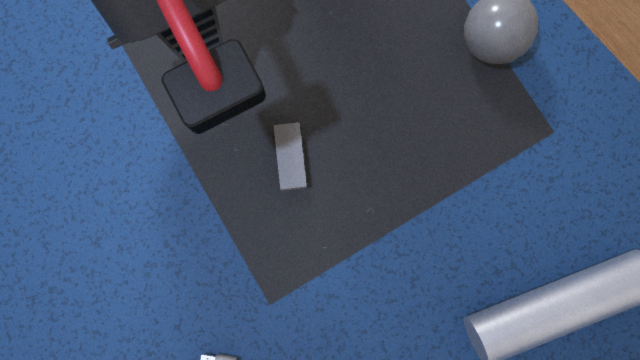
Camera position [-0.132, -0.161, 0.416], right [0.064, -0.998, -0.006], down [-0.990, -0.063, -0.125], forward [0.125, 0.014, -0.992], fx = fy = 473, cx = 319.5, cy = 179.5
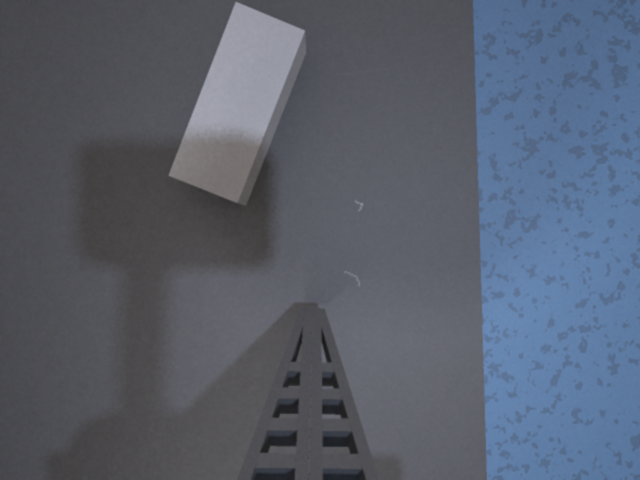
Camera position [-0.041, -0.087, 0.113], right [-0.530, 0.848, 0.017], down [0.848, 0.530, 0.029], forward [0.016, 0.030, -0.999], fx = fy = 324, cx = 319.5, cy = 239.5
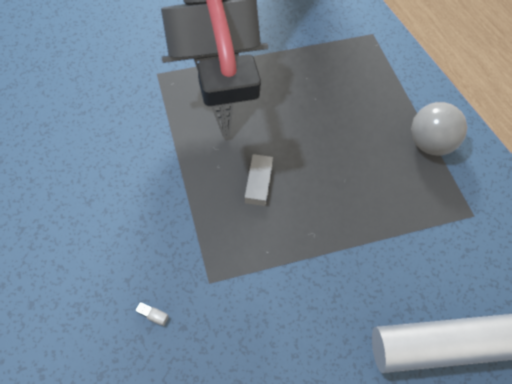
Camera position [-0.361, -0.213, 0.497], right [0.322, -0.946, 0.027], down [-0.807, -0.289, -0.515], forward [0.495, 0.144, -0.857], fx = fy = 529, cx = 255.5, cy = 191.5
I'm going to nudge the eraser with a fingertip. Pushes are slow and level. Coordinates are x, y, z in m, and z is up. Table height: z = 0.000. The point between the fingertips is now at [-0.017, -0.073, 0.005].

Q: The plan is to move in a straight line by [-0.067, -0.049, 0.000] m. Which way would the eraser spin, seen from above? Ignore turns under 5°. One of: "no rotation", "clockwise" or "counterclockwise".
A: counterclockwise

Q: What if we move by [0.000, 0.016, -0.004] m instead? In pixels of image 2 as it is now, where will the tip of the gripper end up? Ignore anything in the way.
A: [350, 334]

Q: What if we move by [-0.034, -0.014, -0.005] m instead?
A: [330, 207]

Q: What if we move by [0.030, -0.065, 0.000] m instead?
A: [98, 286]

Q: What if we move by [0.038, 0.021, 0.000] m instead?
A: [305, 440]
